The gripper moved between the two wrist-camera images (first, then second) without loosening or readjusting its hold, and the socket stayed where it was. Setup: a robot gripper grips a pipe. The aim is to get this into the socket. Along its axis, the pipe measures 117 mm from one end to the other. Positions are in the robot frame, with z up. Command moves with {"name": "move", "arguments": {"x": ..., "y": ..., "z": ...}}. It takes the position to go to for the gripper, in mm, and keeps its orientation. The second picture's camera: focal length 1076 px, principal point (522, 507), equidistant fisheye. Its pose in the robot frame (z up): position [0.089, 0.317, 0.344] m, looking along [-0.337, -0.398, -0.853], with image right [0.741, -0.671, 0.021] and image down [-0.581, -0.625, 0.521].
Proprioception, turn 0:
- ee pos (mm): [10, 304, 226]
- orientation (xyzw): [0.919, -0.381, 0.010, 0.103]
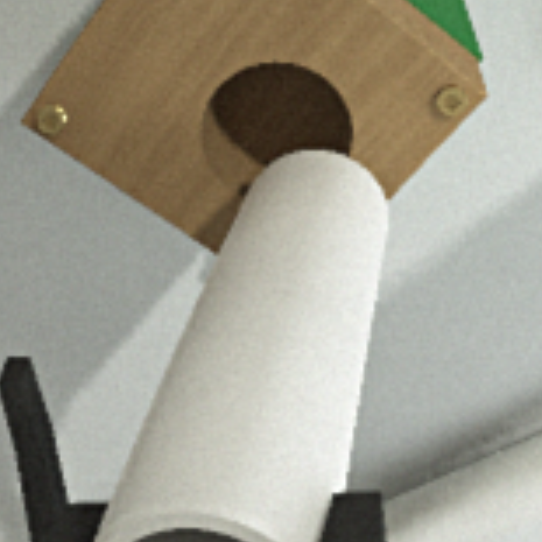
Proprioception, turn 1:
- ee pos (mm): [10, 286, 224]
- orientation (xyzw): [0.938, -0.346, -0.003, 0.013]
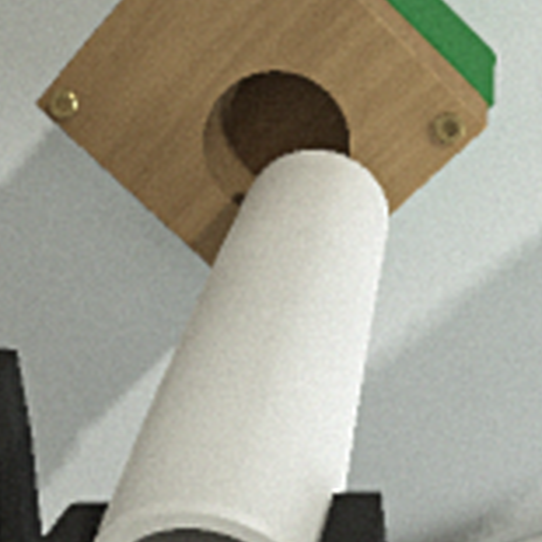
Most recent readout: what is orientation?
[0.938, -0.346, -0.003, 0.013]
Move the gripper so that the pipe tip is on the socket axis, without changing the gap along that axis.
{"name": "move", "arguments": {"x": 15, "y": 303, "z": 224}}
